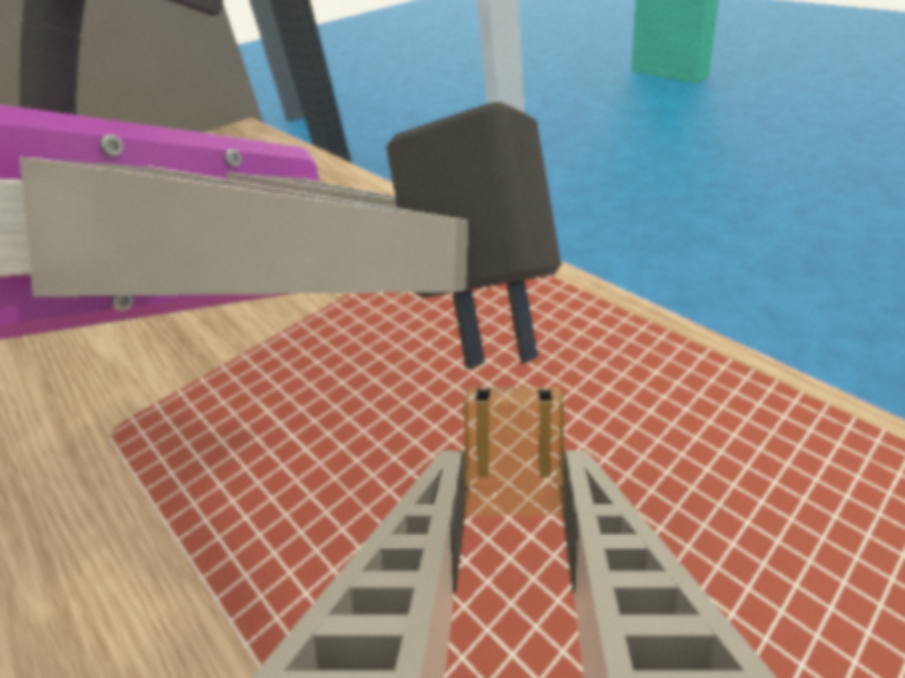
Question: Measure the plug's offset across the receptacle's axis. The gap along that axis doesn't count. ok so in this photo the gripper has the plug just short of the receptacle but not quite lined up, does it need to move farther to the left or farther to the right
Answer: farther to the right
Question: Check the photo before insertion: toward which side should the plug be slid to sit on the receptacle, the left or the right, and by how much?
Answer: The right, 2 mm
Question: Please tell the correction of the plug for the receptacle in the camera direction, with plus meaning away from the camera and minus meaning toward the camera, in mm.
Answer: -3 mm
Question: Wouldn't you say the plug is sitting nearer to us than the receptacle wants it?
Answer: No
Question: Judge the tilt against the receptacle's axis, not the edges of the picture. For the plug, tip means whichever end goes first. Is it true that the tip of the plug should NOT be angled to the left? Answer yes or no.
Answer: no
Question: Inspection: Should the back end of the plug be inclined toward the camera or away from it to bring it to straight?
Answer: The back end should be inclined 6° toward the camera.
